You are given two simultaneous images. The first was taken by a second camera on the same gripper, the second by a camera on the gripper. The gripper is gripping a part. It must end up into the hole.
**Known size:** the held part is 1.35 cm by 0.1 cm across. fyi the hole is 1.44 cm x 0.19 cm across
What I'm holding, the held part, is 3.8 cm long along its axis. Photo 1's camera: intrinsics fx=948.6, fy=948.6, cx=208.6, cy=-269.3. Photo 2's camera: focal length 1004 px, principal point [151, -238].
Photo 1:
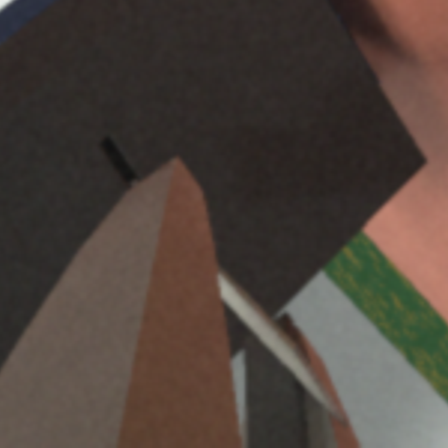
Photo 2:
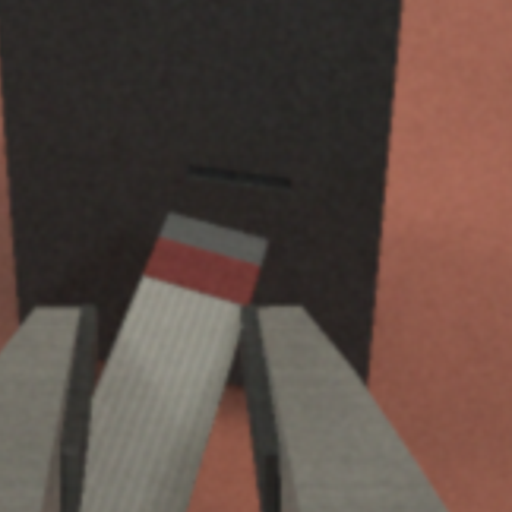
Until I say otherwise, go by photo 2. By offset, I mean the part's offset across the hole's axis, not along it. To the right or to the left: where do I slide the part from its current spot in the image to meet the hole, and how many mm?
To the right, 1.7 mm
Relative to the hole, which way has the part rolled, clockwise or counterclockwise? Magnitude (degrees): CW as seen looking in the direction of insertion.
0°
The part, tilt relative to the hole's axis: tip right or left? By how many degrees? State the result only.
right, 8°
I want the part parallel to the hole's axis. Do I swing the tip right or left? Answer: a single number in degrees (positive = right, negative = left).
-8
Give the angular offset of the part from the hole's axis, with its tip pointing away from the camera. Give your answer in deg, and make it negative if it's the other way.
-6
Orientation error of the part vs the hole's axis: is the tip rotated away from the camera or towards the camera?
towards
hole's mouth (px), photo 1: [130, 176]
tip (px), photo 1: [155, 214]
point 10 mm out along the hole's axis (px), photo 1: [151, 204]
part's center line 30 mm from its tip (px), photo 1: [278, 342]
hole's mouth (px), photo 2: [238, 178]
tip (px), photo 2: [217, 228]
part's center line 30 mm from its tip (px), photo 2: [137, 452]
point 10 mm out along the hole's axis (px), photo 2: [229, 233]
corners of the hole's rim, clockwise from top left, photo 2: [188, 166], [290, 180], [289, 190], [188, 176]
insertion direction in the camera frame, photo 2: [0.20, -0.35, 0.92]
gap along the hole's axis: 9.8 mm
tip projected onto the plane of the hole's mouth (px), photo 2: [227, 175]
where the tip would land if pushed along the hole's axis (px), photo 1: [134, 186]
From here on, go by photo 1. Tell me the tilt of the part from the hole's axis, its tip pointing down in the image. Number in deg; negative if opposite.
-5
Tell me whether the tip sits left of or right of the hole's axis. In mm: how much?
right, 0.7 mm
